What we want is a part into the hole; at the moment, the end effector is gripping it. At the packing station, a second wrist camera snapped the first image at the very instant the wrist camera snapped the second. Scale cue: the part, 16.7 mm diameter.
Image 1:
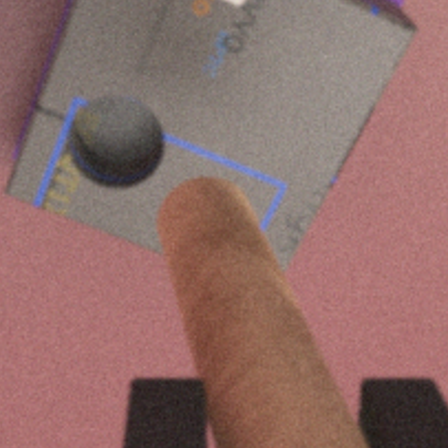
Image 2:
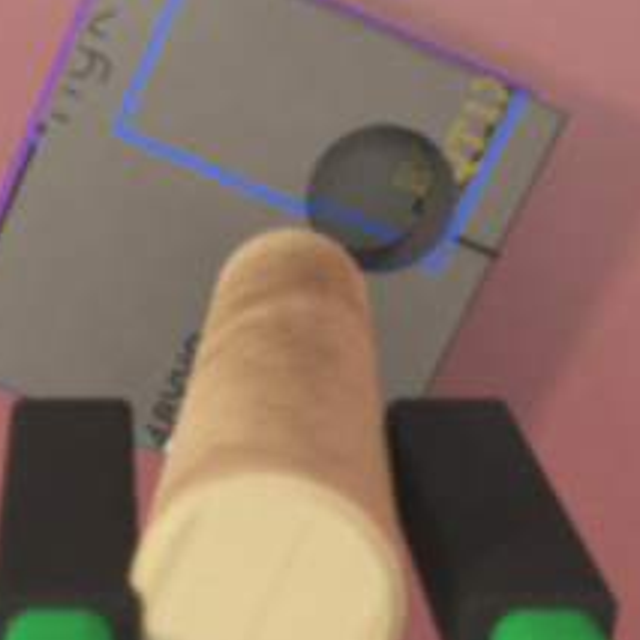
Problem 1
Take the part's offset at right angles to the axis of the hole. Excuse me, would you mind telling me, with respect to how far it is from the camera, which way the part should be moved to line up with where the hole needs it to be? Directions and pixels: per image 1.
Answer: Farther from the camera
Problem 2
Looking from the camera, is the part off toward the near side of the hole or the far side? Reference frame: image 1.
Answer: Near side
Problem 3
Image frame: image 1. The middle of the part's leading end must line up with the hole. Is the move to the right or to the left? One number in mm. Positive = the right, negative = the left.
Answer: -18
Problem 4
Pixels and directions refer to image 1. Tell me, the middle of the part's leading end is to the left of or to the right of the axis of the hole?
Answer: Right
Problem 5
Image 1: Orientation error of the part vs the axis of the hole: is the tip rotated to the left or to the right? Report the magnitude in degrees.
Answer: 8° left
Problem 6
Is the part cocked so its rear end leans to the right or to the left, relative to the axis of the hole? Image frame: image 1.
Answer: Right
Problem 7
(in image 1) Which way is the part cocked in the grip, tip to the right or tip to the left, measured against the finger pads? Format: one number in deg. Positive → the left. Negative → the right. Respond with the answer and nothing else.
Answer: 8
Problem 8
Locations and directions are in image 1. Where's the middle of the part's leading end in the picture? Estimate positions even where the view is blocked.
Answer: (203, 218)
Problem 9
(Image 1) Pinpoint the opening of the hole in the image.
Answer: (116, 143)
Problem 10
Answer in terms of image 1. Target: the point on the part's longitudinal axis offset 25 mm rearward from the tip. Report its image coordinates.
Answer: (229, 287)
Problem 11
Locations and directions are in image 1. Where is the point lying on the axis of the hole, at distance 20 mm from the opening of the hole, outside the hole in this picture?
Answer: (109, 178)
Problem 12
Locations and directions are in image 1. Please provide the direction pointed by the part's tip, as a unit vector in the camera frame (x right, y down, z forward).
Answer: [-0.14, -0.52, 0.84]
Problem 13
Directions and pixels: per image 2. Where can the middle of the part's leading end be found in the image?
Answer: (290, 300)
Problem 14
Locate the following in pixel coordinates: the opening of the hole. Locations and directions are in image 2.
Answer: (381, 199)
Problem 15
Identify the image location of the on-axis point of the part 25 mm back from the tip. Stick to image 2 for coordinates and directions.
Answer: (286, 358)
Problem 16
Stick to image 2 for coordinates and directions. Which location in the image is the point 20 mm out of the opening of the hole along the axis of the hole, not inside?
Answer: (409, 226)
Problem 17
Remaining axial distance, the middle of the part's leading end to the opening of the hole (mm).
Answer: 47 mm
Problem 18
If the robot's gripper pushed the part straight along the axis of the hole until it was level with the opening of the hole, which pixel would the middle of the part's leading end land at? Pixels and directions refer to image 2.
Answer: (250, 223)
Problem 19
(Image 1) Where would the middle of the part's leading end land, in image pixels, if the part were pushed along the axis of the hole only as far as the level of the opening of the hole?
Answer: (199, 128)
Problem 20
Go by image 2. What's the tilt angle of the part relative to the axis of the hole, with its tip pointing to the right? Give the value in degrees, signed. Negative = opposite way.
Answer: 8
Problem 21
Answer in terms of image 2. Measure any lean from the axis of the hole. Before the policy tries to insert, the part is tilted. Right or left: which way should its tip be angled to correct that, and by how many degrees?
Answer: Left, 8 degrees
